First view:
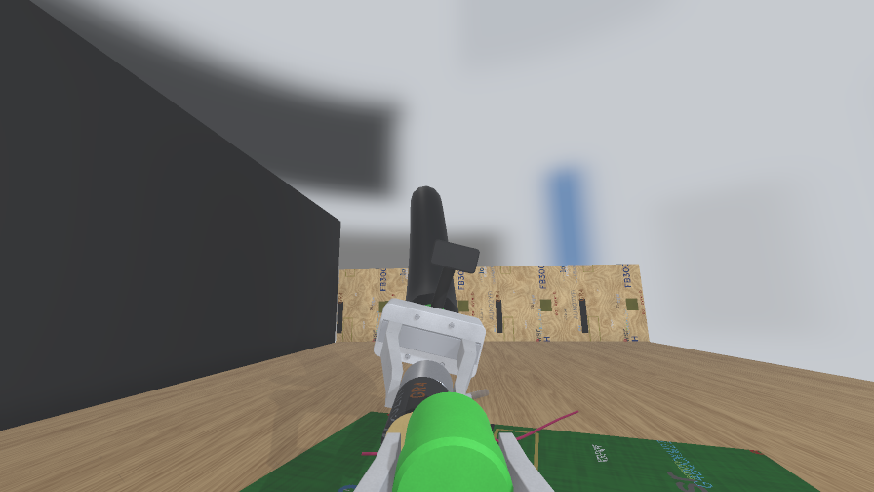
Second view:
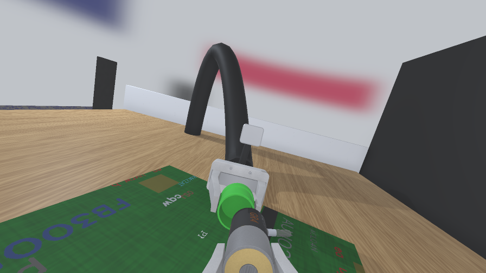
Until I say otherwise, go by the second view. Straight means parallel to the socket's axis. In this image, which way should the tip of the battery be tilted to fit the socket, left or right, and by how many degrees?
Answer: Left, 2 degrees

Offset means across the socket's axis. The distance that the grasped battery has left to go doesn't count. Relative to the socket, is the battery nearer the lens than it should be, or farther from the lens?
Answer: Farther

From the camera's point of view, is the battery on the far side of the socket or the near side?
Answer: The far side

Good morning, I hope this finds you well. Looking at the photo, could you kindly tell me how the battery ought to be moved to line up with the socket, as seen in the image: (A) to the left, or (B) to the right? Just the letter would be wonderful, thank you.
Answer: A
